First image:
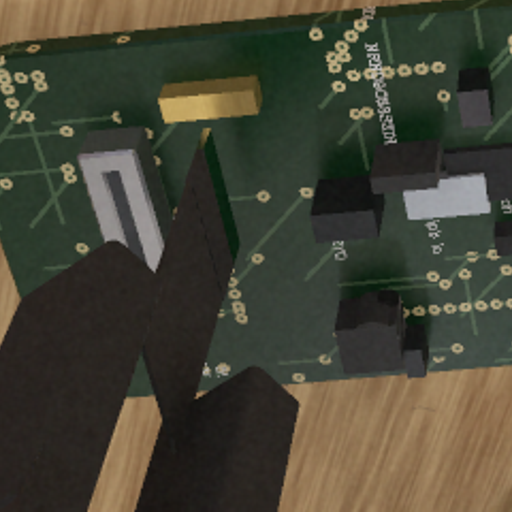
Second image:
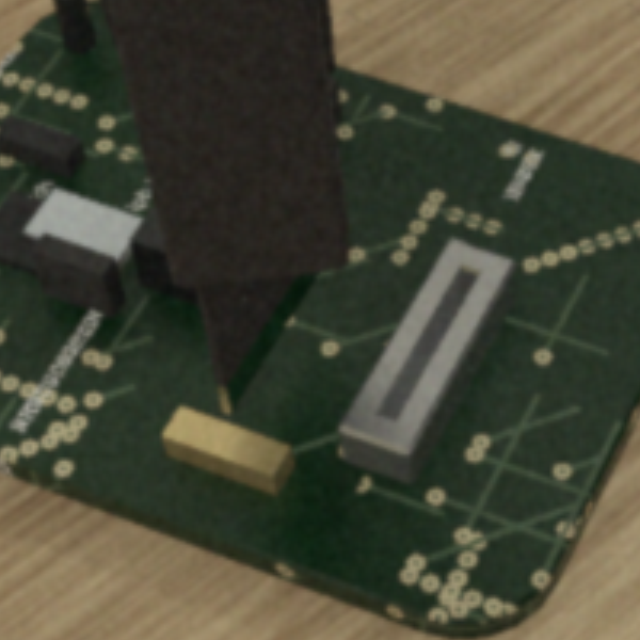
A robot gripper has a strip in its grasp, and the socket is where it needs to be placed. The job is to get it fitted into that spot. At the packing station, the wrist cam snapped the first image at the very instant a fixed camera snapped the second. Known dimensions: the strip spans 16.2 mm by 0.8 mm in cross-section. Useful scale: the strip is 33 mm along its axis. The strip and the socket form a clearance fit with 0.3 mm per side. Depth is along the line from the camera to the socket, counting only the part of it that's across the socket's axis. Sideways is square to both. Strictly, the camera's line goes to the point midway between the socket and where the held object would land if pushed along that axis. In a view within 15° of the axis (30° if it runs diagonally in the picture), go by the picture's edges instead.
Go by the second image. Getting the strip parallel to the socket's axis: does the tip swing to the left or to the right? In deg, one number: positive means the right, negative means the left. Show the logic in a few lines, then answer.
Tip at [272, 340]
10 mm back along its center line: [258, 271]
If it were straight, that would be at [258, 271]
The difference has a component of 0.0 px to the right
At about 12.05 px/mm, that's 0.0 / 12.05 = 0.0 mm
Its back end leans asin(0.0 / 10) = 0° that way
Final answer: 0

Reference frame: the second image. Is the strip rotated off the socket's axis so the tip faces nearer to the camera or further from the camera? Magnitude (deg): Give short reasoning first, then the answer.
If it were straight, the strip would be seen about 36° from end-on
It's seen about 36° from end-on
Its back end leans 36 - 36 = 0°
Final answer: 0°

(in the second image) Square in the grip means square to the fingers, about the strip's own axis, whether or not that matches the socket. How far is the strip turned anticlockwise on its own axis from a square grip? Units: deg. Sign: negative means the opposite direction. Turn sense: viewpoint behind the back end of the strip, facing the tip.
-31

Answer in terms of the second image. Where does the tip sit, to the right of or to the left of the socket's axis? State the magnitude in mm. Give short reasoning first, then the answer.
Tip at [272, 340], socket at [429, 341]
Gap along the axis ≈ 0.8 mm
Pushed straight in, it lands at [273, 346]
Its miss has a component of 155.3 px to the left
Scale that way ≈ 11.54 px/mm
Offset = 155.3 / 11.54 = 13.5 mm
Final answer: 13.5 mm left

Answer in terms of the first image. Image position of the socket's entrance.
[128, 232]

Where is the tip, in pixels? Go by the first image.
[222, 187]

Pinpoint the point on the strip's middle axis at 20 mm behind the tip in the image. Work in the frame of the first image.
[185, 304]

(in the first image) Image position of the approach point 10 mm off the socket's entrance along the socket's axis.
[107, 289]

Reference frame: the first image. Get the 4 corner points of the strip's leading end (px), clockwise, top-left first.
[203, 128], [210, 128], [240, 243], [233, 243]

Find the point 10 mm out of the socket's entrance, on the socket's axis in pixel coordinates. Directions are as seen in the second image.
[421, 272]

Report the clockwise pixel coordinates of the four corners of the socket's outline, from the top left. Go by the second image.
[462, 267], [478, 272], [394, 418], [378, 413]

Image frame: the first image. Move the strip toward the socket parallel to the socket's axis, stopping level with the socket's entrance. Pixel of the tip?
[223, 182]

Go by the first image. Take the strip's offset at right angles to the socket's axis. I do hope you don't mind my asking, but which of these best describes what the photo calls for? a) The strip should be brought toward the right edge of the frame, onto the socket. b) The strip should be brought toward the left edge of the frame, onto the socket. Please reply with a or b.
b

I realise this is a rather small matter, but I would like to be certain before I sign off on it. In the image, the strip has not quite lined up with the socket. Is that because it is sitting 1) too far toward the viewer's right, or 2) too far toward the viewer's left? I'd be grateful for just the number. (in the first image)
1
